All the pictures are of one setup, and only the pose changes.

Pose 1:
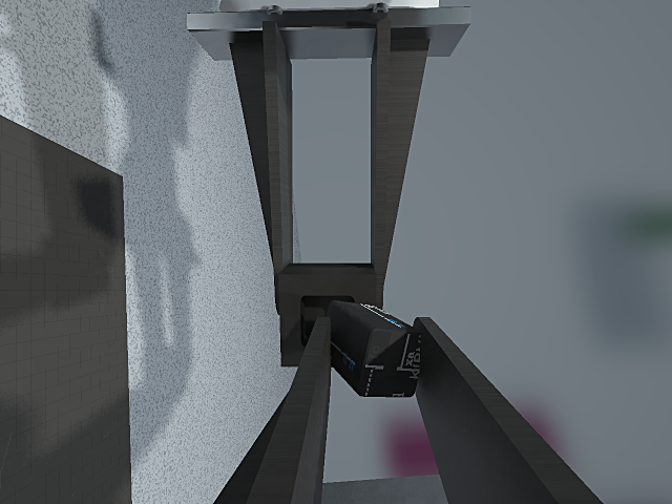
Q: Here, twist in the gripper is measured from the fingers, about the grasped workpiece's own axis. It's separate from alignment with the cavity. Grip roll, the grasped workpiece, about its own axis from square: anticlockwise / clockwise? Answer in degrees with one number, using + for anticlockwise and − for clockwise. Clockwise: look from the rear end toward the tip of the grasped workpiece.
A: -14

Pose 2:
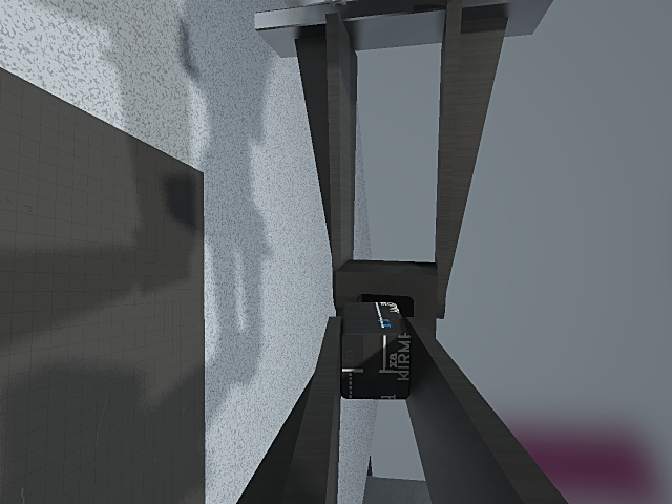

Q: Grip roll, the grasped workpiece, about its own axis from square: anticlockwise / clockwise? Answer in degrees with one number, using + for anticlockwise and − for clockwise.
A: 0

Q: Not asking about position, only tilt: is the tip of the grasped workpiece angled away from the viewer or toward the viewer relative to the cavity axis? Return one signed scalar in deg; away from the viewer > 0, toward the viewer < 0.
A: +4

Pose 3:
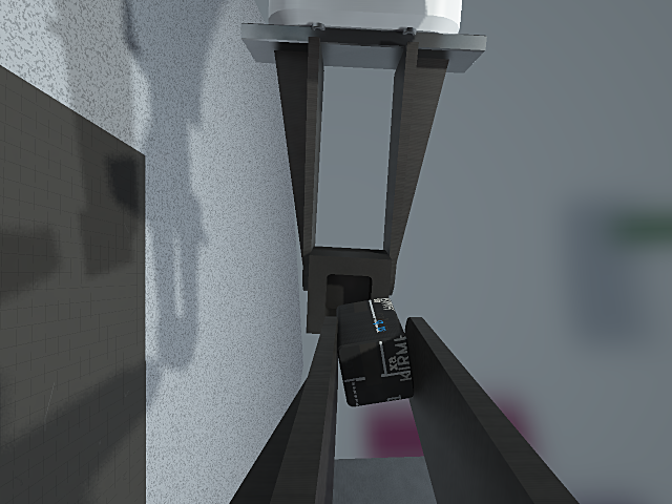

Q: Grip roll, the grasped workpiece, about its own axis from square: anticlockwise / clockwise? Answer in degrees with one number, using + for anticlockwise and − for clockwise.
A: +10

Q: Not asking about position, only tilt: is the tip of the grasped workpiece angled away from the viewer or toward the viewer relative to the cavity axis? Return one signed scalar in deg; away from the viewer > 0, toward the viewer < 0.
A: -3

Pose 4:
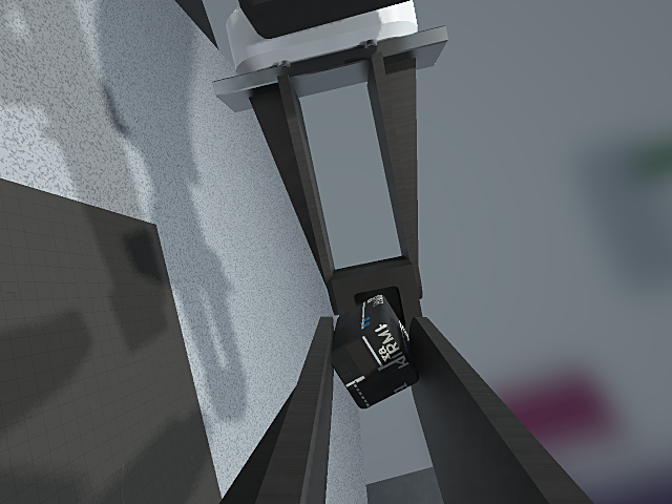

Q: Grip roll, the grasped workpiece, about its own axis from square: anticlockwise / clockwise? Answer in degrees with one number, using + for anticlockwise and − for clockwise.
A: +32

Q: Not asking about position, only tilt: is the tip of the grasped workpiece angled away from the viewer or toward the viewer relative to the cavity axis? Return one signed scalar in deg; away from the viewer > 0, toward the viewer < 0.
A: 0

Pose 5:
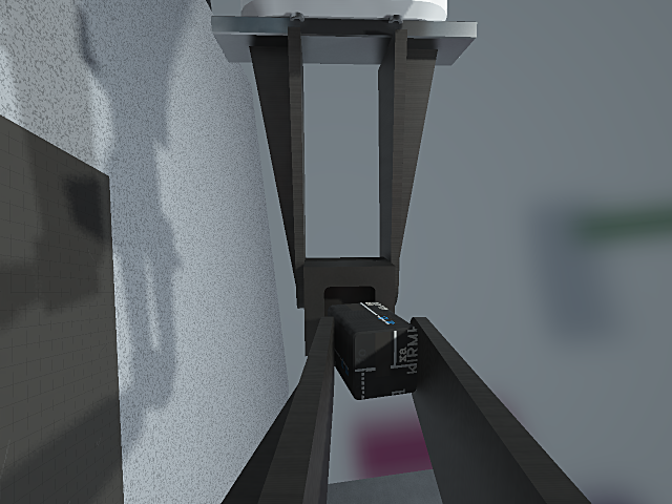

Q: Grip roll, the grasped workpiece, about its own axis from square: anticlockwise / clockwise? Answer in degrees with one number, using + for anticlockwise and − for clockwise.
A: 0

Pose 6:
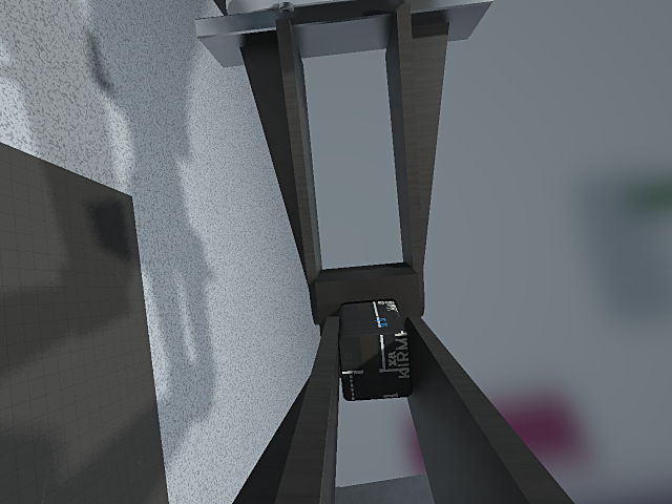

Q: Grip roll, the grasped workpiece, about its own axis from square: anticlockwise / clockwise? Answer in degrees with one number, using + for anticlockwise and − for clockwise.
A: +5

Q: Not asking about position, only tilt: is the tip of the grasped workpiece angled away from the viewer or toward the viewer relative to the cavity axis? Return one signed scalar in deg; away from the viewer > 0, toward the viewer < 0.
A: 0

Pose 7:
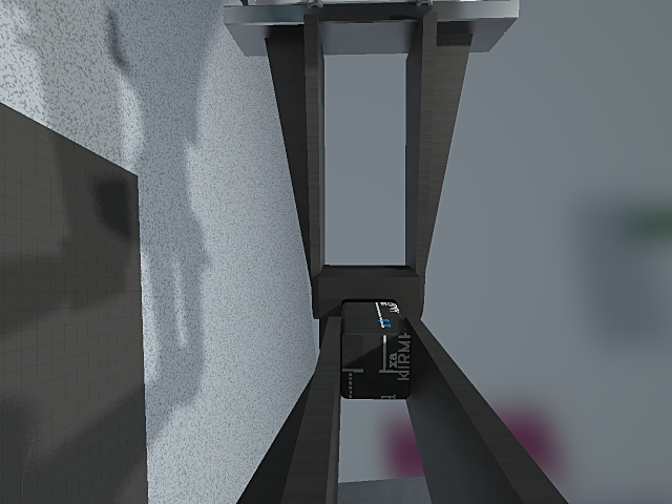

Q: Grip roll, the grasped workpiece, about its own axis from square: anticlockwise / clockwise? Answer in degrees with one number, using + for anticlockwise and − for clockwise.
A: 0

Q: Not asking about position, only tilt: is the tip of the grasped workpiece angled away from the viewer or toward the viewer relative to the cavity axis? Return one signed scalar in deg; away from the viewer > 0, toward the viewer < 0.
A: 0
